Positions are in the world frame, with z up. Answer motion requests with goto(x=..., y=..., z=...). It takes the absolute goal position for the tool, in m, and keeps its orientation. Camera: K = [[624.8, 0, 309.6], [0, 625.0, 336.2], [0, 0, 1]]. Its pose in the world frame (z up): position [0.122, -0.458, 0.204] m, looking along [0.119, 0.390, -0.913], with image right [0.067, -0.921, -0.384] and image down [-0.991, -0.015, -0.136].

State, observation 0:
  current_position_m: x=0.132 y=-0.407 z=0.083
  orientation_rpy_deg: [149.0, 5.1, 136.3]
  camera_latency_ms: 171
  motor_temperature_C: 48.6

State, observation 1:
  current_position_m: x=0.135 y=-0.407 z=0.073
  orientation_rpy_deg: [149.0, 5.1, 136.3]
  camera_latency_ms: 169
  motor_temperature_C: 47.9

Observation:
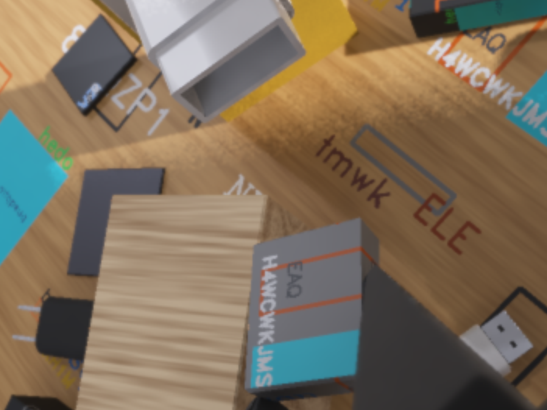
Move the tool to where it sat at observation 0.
goto(x=0.132, y=-0.407, z=0.083)
